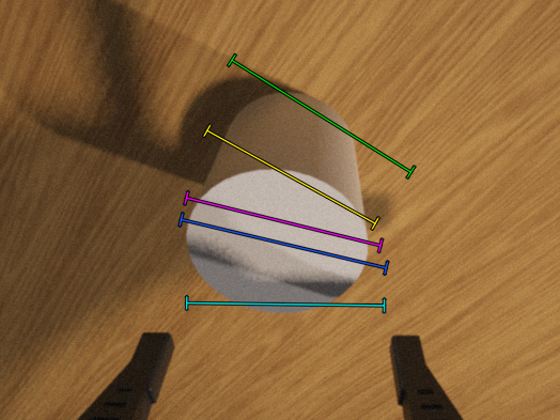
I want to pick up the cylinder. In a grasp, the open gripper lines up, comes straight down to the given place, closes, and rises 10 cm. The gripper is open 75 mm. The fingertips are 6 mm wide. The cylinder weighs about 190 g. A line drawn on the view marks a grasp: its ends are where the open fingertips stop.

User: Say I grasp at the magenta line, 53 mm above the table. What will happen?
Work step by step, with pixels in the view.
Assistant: Open fingertips: [186, 197] and [380, 245]
Way in: clear.
The fingers overlap it by 18 mm from their tips.
Width at the pads: 60 mm
Once gripped, the pads press on it head-on.
Weight: about 190 g
Center of mass: [285, 196], 1 mm horizontally from the middle of where it's gripped
The pads can hold that.
Answer: It's held firmly, and lifts cleanly.
